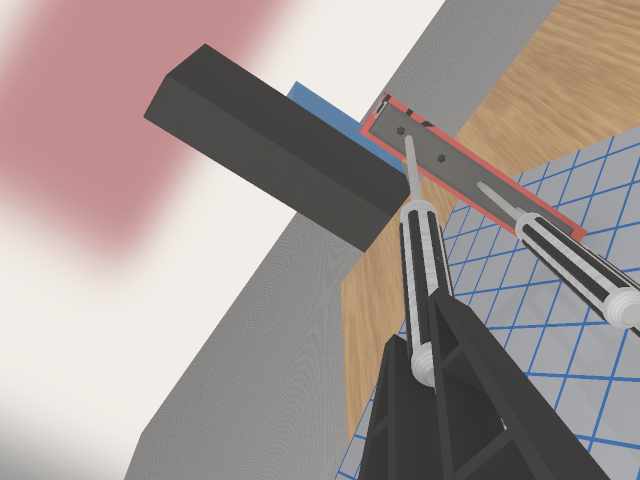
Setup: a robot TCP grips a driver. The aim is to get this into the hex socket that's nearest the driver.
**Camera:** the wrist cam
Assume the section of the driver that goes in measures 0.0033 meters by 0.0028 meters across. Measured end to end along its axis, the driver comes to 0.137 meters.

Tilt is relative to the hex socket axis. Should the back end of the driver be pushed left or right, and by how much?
Right, 7°
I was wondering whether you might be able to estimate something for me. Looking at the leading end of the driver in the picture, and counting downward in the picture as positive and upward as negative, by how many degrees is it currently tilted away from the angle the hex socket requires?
-11°
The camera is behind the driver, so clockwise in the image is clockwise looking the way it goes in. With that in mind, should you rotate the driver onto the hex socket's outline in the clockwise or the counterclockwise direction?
Rotate it in the clockwise direction.
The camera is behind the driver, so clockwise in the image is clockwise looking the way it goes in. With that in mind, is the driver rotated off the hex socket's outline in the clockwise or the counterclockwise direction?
It's rotated off in the counterclockwise direction.
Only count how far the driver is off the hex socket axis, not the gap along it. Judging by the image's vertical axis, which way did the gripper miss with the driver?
Up
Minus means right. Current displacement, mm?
2.1 mm
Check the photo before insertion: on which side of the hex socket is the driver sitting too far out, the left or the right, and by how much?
The left, 2.1 mm
